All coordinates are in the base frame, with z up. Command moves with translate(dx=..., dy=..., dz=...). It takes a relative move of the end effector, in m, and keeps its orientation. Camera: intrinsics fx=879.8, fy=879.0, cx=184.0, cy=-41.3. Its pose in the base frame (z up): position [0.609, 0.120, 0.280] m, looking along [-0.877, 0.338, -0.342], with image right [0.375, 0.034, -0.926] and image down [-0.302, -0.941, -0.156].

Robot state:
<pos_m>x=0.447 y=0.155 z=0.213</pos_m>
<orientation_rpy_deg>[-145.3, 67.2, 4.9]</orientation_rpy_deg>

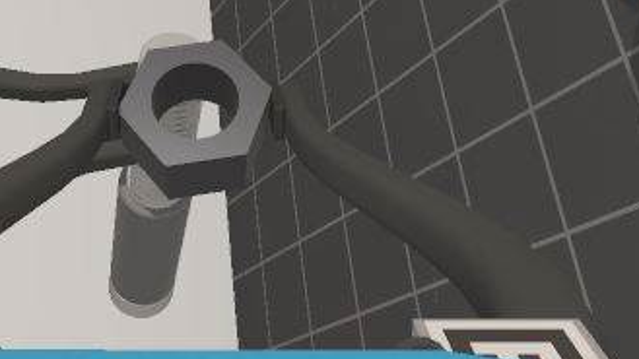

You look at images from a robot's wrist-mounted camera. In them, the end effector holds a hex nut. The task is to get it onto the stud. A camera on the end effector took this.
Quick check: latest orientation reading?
[-145.3, 67.2, 4.9]
